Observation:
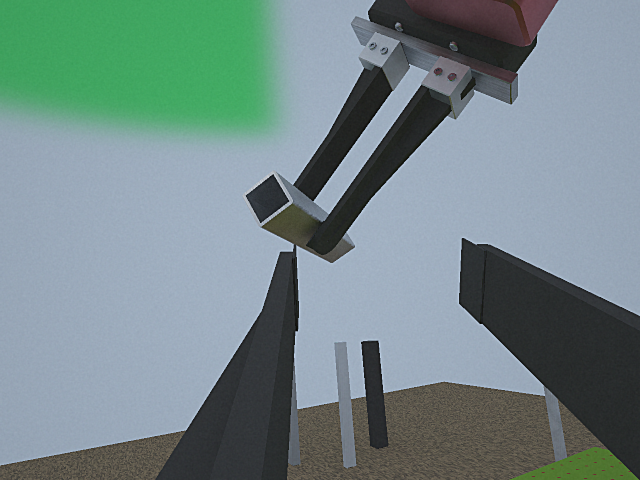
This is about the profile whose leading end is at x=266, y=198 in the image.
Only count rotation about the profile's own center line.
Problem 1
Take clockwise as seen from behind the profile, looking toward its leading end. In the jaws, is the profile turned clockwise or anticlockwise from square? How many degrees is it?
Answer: 20 degrees anticlockwise
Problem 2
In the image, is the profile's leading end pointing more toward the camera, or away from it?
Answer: toward
